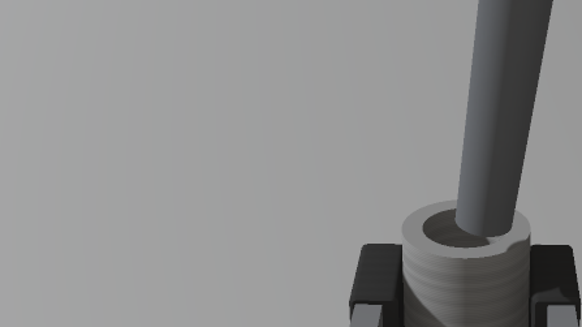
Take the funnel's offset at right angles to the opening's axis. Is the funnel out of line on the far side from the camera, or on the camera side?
On the camera side, 8.4 mm.

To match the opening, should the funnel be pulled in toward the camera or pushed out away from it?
Pushed out

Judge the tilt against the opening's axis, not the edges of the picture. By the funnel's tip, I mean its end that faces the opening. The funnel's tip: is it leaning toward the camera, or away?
away

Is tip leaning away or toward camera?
away

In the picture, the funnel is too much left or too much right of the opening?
Too much right

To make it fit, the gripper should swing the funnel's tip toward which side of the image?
Right

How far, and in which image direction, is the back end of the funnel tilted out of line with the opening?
7.1° to the right

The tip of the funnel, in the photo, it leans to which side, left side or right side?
left
